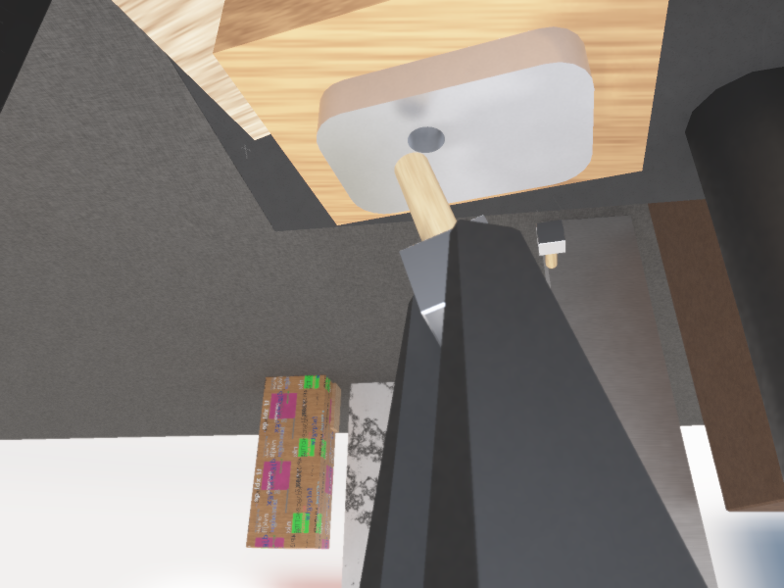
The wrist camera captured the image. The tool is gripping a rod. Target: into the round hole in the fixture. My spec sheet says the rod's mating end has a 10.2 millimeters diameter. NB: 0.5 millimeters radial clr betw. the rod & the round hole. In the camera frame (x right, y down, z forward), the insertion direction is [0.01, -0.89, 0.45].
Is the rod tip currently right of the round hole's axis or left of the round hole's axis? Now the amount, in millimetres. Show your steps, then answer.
Tip at (410, 164), round hole at (426, 140)
Gap along the axis ≈ 10.6 mm
Pushed straight in, it lands at (410, 136)
Its miss has a component of 15.9 px left
Scale that way ≈ 3.35 px/mm
Offset = 15.9 / 3.35 = 4.7 mm
So: 4.7 mm left
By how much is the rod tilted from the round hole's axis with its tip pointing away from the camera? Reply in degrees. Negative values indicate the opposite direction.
+10
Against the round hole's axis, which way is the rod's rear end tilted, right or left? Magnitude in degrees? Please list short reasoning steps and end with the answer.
Tip at (410, 164)
30 mm back along its center line: (442, 238)
If it were straight, that would be at (411, 254)
The difference has a component of 31.1 px right
At about 3.86 px/mm, that's 31.1 / 3.86 = 8.1 mm
Its rear end leans asin(8.1 / 30) = 16° that way, so its tip points left
So: 16 degrees right
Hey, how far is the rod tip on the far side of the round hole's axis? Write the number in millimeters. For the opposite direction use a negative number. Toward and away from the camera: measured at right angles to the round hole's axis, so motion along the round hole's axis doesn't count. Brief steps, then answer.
Tip at (410, 164), round hole at (426, 140)
Gap along the axis ≈ 10.6 mm
Pushed straight in, it lands at (410, 136)
Its miss has a component of 3.9 px towards the camera
Scale that way ≈ 2.36 px/mm
Offset = 3.9 / 2.36 = 1.7 mm
So: -1.7
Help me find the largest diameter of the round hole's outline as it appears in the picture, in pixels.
37
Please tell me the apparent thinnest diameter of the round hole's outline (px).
26
